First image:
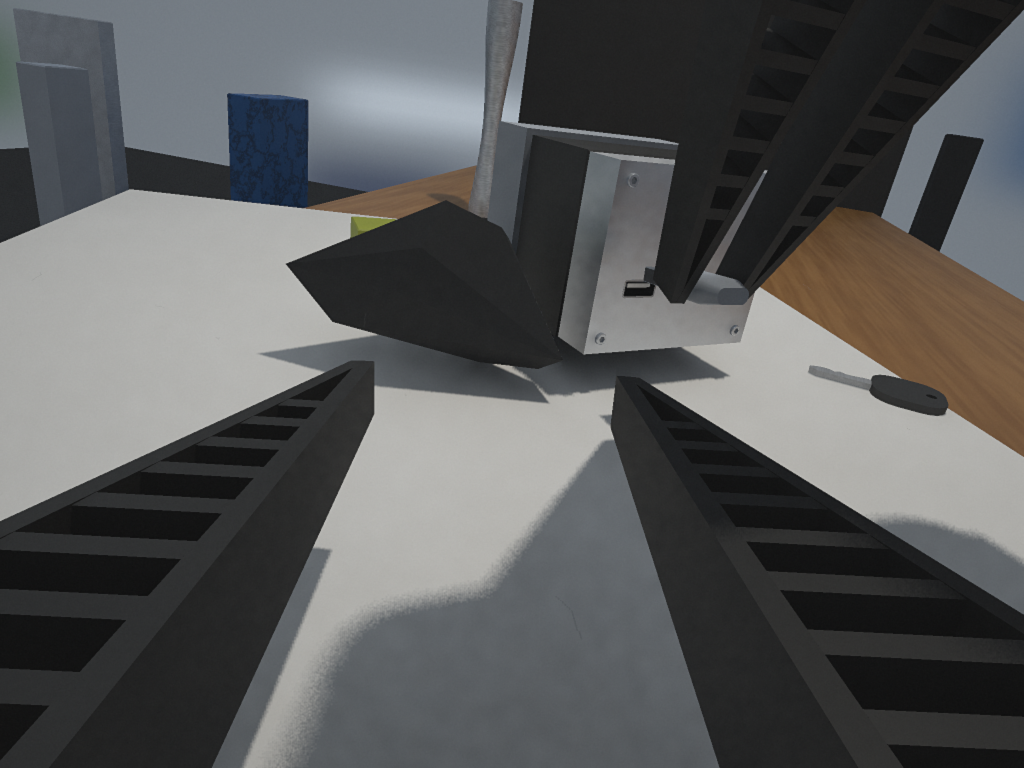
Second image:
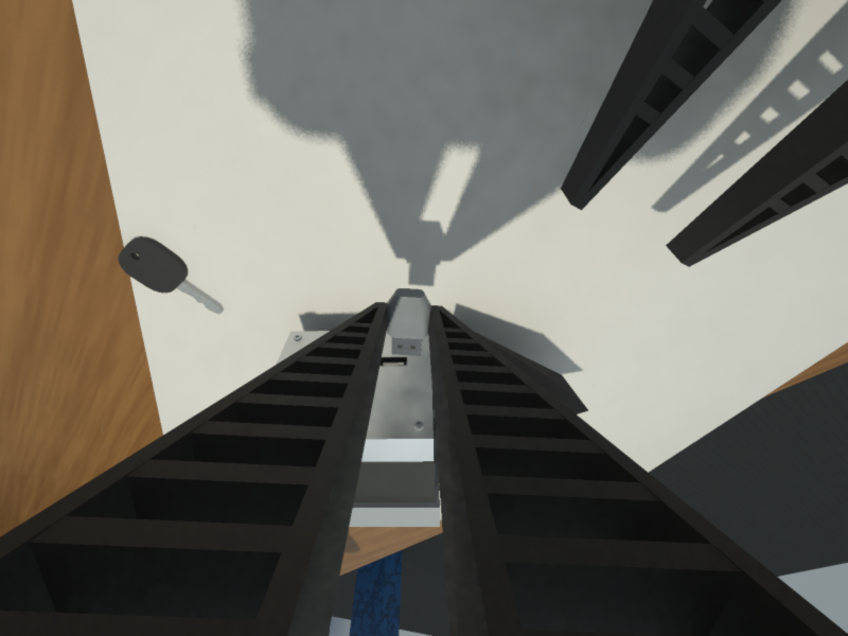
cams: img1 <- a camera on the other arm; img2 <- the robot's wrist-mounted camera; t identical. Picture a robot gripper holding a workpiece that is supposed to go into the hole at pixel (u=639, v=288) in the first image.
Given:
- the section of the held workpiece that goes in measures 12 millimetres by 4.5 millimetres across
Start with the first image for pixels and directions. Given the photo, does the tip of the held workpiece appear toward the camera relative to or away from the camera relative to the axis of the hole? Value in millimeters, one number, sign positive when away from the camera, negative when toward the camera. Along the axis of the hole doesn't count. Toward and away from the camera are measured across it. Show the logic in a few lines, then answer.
The first image: leading end at [660, 274], hole at [639, 288]
The second image: leading end at [406, 351], hole at [393, 361]
Let g be the gap along the axis, d the offset away from the first image's camera, and s the offset downward in the first image
s ≈ -6.8 mm
In the first image it looks 3.5 mm out along the axis: 0.68 g + 0.73 d + 0.02 s = 3.5
In the second image it looks 5.9 mm across the axis (right is positive): -0.88 d + 0.48 s = 5.9
Solving: g = 16.5 mm, d = -10.4 mm
Answer: -10.4
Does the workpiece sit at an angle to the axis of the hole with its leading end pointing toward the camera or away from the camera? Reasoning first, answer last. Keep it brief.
Leading end at [660, 274]
30 mm back along its center line: [725, 294]
If it were straight, that would be at [731, 306]
The difference has a component of 9.7 px toward the camera
At about 2.47 px/mm, that's 9.7 / 2.47 = 3.9 mm
Its tail end leans asin(3.9 / 30) = 7° that way, so its leading end points away from the camera
Answer: away
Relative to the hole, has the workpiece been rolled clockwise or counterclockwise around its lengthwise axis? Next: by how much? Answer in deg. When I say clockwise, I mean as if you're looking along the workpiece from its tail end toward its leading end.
1° clockwise
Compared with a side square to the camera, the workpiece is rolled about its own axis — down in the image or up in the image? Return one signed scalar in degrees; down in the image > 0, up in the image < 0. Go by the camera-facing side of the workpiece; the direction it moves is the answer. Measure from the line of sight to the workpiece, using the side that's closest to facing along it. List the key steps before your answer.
Across its leading end, its midline runs from [659, 281] to [661, 266]
Square to the camera, that would run from [657, 281] to [662, 267]
So it's rolled about 12° down in the image
Answer: 12
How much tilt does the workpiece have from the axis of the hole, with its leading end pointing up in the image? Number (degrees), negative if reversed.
-4
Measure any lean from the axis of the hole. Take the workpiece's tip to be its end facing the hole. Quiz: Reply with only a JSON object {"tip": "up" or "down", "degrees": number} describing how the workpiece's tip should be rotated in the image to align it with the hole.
{"tip": "up", "degrees": 4}
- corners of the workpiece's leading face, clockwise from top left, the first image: [645, 266], [677, 267], [675, 282], [642, 281]
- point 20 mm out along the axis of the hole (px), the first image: [678, 308]
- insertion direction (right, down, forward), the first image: [-0.46, -0.42, 0.78]
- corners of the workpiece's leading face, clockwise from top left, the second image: [392, 346], [420, 347], [420, 356], [391, 354]
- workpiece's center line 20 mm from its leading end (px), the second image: [408, 318]
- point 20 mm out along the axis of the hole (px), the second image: [389, 329]
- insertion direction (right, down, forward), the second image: [0.04, 0.78, 0.62]
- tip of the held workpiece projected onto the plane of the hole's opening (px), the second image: [408, 377]
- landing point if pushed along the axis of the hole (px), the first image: [628, 259]
